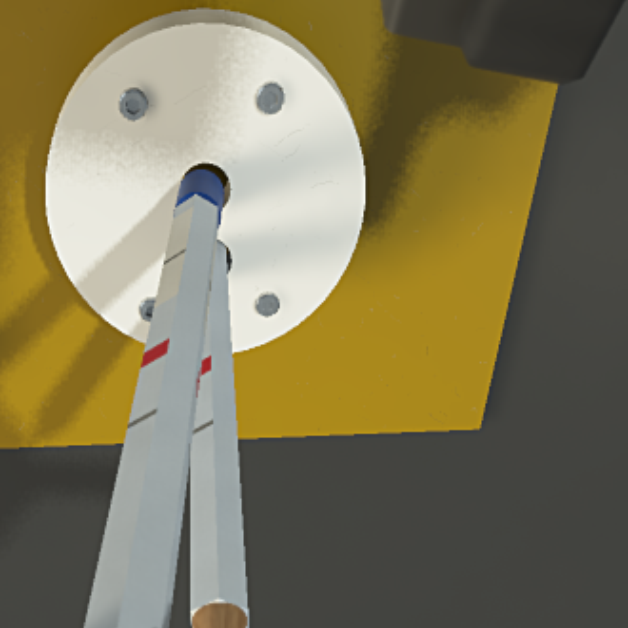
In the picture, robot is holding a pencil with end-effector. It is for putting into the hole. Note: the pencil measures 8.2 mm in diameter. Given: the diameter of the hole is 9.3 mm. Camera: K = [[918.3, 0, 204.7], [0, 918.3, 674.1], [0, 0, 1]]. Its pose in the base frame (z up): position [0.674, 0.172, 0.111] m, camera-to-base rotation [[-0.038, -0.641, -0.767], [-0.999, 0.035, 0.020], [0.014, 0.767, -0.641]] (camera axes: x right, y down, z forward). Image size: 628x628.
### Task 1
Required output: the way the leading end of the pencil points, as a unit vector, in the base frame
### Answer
[-0.07, -0.07, -0.99]
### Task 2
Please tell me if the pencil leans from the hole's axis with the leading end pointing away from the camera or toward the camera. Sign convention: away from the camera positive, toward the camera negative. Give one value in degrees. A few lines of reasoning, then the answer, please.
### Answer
If it were straight, the pencil would be seen about 22° from end-on
It's seen about 19° from end-on
Its rear end leans 22 - 19 = 3° toward the camera, so its leading end points away from the camera
Final answer: 3
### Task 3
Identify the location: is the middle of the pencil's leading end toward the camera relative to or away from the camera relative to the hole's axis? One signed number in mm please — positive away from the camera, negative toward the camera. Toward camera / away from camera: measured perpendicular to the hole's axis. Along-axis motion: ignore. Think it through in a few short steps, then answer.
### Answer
Leading end at (201, 192), hole at (205, 190)
Gap along the axis ≈ 0.5 mm
Pushed straight in, it lands at (201, 191)
Its miss has a component of 0.9 px away from the camera
Scale that way ≈ 5.77 px/mm
Offset = 0.9 / 5.77 = 0.2 mm
Final answer: 0.2
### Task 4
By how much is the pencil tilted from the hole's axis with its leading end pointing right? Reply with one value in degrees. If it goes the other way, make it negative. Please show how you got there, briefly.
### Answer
Leading end at (201, 192)
50 mm back along its center line: (180, 316)
If it were straight, that would be at (205, 339)
The difference has a component of 24.0 px left
At about 6.91 px/mm, that's 24.0 / 6.91 = 3.5 mm
Its rear end leans asin(3.5 / 50) = 4° that way, so its leading end points right
Final answer: 4
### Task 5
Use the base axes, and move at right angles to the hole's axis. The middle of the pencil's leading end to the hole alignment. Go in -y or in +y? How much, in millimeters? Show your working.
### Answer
Move right ≈ 0.7 mm, along [-0.01, -1.00, 0.00]
Move away from the camera ≈ -0.1 mm, along [-1.00, 0.01, 0.00]
y: 0.7 × -1.0 + -0.1 × 0.01 = -0.7 mm
Final answer: -y, 0.7 mm
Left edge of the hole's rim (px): (179, 191)
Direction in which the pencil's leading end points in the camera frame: [0.06, -0.72, 0.69]
